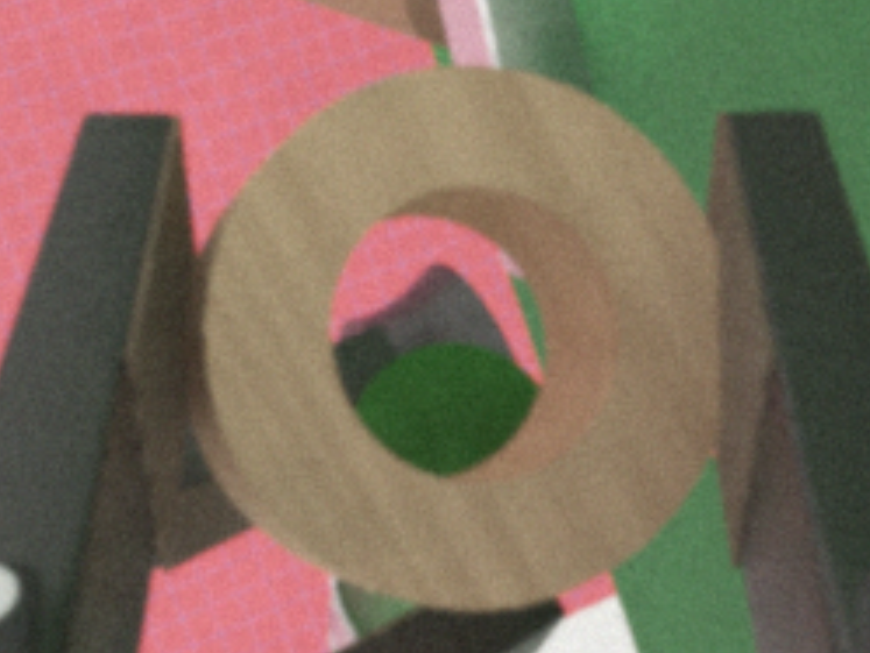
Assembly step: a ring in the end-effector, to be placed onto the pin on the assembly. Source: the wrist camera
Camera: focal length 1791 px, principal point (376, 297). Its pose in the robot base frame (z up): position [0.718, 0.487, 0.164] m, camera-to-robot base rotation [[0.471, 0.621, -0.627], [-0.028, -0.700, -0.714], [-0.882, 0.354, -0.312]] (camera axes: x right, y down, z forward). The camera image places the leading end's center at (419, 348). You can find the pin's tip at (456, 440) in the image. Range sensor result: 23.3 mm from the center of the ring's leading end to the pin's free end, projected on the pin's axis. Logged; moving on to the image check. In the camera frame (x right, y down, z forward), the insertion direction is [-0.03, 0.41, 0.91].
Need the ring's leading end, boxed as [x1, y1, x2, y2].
[180, 112, 645, 589]
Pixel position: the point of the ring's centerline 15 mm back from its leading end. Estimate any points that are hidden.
(461, 338)
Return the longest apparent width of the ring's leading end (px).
481
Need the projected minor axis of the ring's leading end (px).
464
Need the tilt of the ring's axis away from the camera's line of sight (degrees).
14
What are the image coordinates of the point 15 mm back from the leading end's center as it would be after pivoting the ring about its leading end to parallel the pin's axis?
(428, 282)
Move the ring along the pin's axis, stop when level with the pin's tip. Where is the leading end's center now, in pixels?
(408, 433)
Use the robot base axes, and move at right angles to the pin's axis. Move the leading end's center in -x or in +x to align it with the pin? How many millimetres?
3.0 mm +x
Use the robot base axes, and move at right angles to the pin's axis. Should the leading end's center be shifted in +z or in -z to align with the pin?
-z
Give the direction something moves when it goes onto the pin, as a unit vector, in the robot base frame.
[-0.33, -0.94, -0.12]
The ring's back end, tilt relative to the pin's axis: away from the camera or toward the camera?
toward
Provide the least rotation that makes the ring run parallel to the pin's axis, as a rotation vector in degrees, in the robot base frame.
[0, -3, 21]
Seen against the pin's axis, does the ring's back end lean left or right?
right
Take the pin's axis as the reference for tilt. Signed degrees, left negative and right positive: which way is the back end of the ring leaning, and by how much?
+13°
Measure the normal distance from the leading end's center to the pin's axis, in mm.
5.1
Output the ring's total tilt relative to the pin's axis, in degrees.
21
